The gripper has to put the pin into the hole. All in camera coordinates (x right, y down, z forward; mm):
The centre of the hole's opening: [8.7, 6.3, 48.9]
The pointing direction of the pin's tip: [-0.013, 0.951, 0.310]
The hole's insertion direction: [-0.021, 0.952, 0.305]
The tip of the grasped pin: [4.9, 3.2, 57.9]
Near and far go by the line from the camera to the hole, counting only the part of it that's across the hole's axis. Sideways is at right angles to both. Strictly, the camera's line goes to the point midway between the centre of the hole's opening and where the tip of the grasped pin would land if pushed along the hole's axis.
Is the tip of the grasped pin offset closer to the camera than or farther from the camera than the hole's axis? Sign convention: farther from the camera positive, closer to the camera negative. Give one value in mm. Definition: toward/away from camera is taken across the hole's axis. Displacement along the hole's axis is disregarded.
8.9
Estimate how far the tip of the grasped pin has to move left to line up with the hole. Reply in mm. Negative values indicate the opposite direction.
-5.1
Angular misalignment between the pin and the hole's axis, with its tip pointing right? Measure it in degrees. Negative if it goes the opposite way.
0
